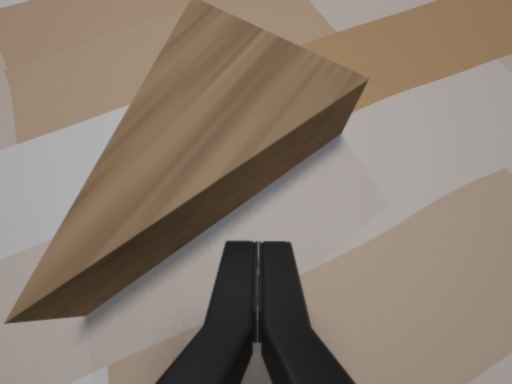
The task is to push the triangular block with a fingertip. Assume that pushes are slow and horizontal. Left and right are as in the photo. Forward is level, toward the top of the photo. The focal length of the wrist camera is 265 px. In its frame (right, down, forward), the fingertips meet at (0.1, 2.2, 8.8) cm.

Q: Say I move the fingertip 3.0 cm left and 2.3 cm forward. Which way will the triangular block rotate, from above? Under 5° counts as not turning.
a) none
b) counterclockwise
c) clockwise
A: c

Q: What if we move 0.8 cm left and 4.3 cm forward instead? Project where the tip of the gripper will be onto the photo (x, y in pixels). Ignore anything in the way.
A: (237, 145)

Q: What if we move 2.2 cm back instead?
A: (258, 332)
